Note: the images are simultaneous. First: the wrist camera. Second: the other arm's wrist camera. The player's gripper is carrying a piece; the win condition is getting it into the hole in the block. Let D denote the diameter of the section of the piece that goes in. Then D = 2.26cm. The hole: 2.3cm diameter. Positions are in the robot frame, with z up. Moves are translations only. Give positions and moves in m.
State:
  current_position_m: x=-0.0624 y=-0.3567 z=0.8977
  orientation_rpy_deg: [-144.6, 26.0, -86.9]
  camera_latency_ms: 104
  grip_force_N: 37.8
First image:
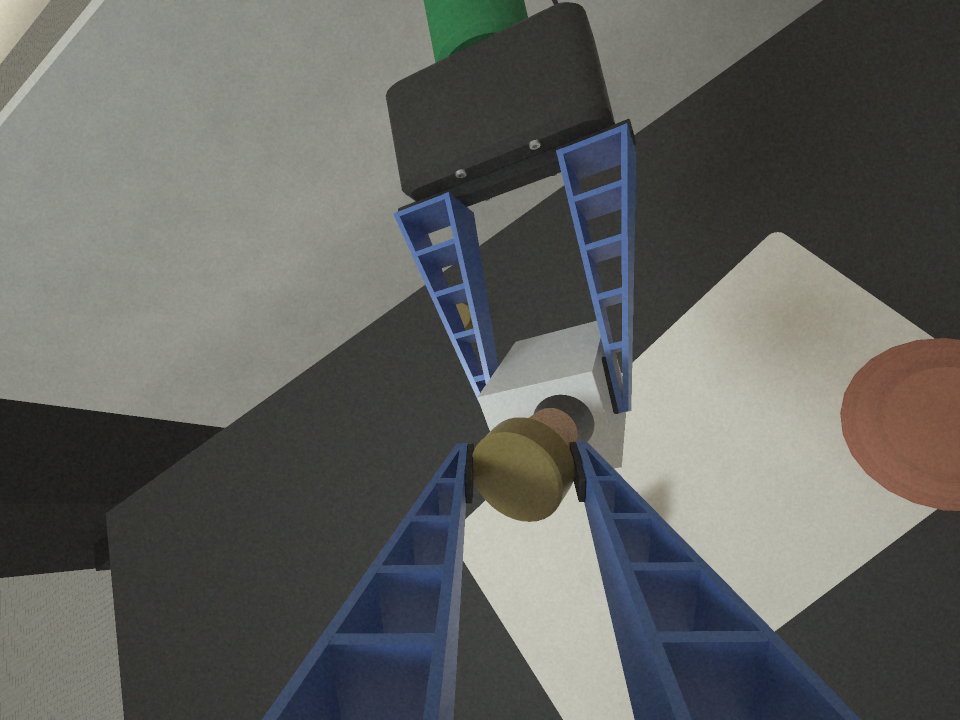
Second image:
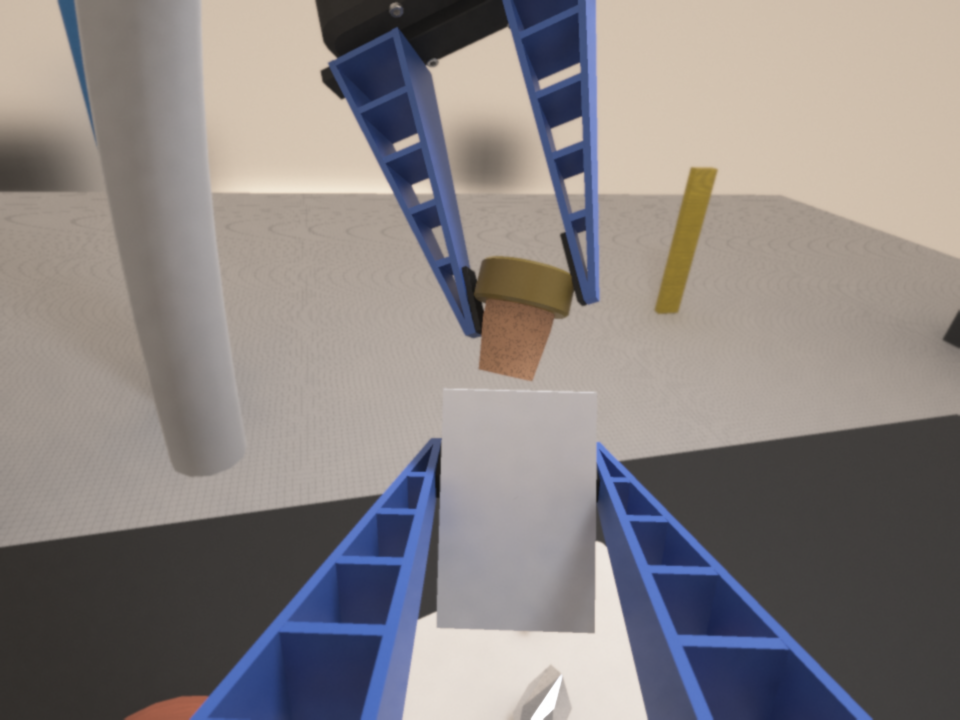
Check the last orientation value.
[-144.6, 26.0, -86.9]
